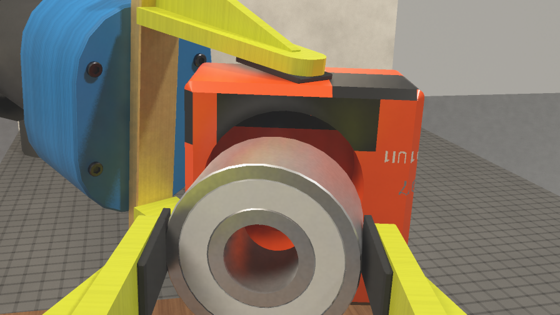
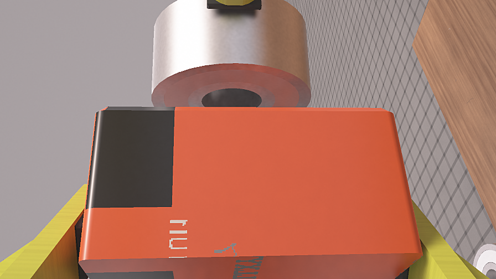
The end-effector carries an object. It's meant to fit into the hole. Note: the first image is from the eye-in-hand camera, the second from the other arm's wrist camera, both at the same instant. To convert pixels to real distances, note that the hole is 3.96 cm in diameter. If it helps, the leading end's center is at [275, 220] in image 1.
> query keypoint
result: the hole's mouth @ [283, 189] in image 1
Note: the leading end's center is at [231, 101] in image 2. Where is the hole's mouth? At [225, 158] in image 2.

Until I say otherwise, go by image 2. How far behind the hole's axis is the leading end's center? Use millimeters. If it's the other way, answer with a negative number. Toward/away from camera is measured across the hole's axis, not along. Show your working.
Image 2: leading end at [231, 101], hole at [225, 158]
Image 1: leading end at [275, 220], hole at [283, 189]
Let g be the gap along the axis, d the offset away from image 2's camera, and s the offset to the right in image 2
s ≈ 2.0 mm
In image 2 it looks 13.8 mm out along the axis: 0.89 g - 0.46 d = 13.8
In image 1 it looks -1.8 mm across the axis (right is positive): 0.99 d - 0.13 s = -1.8
Solving: g = 14.7 mm, d = -1.6 mm
Final answer: -1.6
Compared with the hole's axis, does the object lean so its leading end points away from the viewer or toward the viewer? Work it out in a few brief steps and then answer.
Leading end at [231, 101]
10 mm back along its center line: [231, 65]
If it were straight, that would be at [230, 68]
The difference has a component of 3.6 px toward the viewer
At about 2.41 px/mm, that's 3.6 / 2.41 = 1.5 mm
Its rear end leans asin(1.5 / 10) = 9° that way, so its leading end points away from the viewer
Final answer: Away
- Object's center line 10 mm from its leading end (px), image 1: [268, 239]
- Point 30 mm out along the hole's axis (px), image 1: [284, 243]
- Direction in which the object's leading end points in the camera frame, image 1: [0.15, -0.30, 0.94]
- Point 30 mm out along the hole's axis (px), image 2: [222, 55]
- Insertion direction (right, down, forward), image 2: [0.04, 0.87, -0.49]
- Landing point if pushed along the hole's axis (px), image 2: [233, 154]
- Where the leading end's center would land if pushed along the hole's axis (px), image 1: [275, 196]
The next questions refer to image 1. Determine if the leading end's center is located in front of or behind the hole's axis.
Behind
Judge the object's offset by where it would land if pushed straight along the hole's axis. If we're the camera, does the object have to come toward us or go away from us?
toward us
